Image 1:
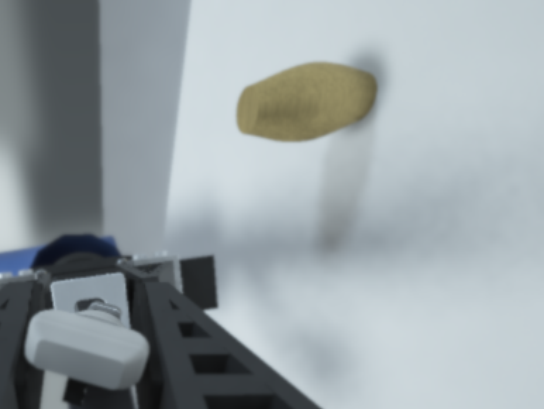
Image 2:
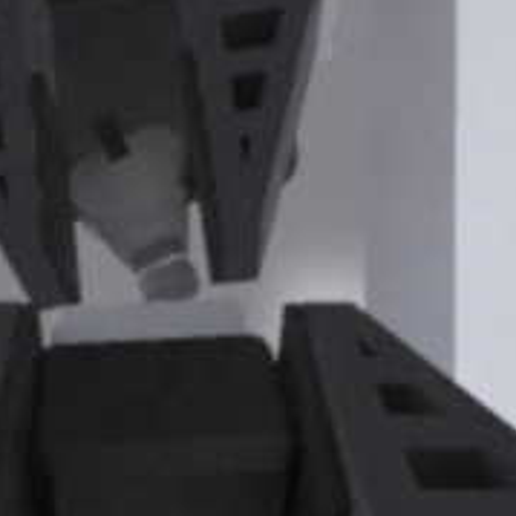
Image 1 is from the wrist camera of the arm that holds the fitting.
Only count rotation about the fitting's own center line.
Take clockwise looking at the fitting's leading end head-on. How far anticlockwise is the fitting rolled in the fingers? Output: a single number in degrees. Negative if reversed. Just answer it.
14

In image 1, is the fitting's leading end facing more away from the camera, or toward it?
away

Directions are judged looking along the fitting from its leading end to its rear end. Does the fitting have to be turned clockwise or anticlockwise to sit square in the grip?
clockwise
